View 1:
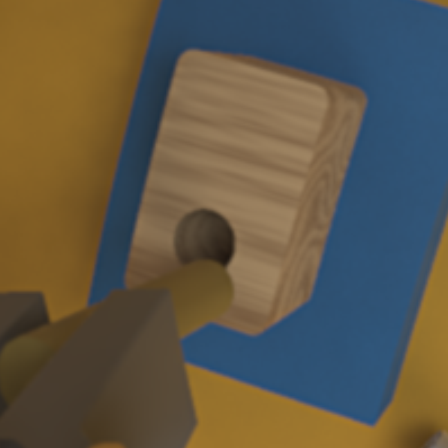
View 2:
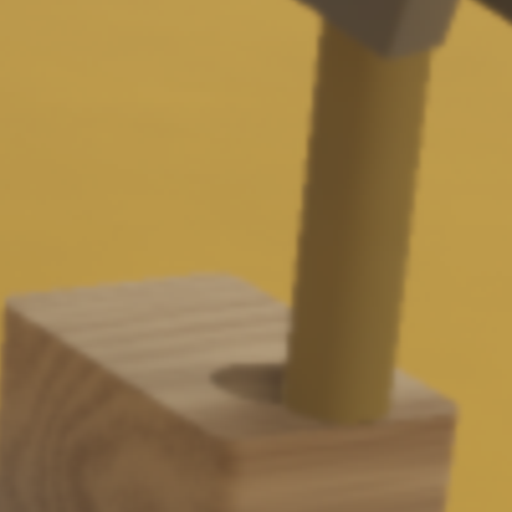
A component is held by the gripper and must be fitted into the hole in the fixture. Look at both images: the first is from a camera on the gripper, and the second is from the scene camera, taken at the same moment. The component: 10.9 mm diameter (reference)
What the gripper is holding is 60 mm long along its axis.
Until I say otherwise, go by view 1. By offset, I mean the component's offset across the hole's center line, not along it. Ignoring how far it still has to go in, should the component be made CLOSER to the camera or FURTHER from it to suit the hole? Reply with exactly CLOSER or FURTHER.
CLOSER
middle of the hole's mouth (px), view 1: (204, 242)
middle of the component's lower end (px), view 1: (206, 289)
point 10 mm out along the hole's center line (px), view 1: (182, 250)
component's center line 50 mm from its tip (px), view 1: (67, 359)
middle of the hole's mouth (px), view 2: (270, 382)
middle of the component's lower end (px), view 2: (335, 403)
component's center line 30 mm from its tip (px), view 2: (368, 108)
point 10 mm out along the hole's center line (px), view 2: (281, 287)
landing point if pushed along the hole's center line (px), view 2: (335, 406)
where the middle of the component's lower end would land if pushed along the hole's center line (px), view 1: (206, 289)
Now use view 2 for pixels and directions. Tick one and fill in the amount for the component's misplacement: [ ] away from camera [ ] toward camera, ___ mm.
Toward camera, 5.0 mm
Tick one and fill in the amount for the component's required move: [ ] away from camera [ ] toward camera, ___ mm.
Away from camera, 5.0 mm
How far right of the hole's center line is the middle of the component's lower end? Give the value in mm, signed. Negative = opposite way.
+6.7
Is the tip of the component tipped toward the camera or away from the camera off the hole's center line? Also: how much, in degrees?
away, 1°
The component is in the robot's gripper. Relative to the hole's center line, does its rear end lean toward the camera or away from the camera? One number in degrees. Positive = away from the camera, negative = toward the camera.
-1
